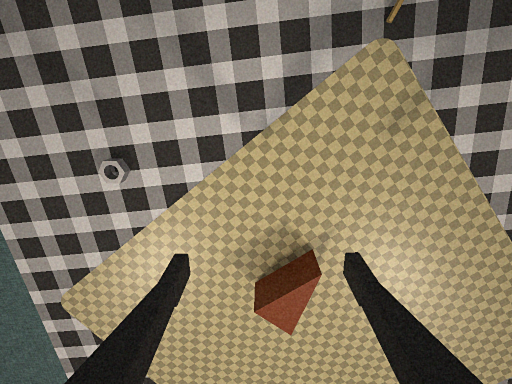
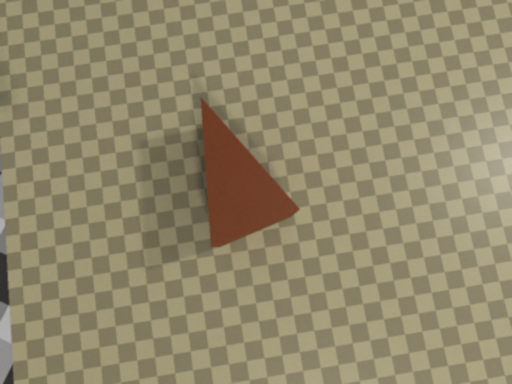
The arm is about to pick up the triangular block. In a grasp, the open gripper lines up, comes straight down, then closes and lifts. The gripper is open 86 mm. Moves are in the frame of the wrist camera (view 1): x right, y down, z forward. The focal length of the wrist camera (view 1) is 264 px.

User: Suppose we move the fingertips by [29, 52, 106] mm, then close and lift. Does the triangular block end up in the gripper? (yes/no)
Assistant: yes

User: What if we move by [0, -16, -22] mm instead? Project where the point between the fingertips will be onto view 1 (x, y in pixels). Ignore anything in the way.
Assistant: [268, 242]

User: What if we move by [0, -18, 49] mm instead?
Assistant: [263, 221]

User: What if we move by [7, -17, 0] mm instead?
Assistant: [278, 232]

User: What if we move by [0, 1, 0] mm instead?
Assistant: [266, 265]
